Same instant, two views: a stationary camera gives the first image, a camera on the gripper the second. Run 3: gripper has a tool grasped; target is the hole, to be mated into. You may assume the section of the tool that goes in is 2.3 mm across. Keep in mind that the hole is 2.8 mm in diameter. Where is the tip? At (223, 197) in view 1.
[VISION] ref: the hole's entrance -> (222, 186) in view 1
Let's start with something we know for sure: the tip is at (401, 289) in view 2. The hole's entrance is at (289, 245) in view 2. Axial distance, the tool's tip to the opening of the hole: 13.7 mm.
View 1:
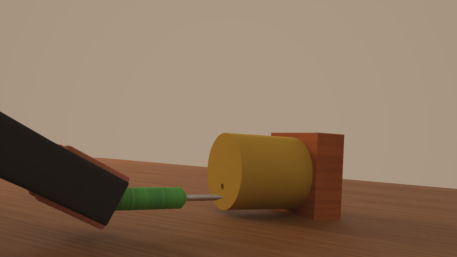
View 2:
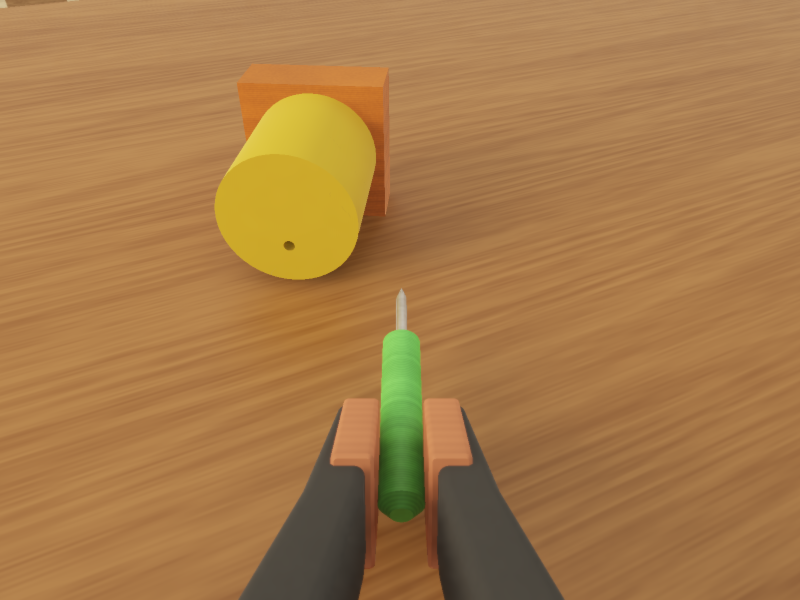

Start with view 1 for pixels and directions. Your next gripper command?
Tilt the tool's back end 5 degrees away from the viewer, pivoting on its tip. Move the tool 4.3 mm toward the top of the picture and 28.4 mm away from the viewer. Then push it straight in.

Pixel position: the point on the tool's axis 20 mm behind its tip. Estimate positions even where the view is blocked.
(175, 198)

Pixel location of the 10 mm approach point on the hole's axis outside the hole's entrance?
(201, 186)

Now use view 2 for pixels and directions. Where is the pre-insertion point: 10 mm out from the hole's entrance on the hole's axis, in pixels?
(279, 269)

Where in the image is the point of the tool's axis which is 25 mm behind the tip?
(401, 367)

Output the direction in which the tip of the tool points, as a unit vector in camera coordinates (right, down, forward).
[0.00, -0.63, 0.78]

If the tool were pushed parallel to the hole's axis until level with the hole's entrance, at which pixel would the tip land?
(406, 254)

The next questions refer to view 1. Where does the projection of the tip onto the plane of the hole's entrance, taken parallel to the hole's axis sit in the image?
(254, 197)
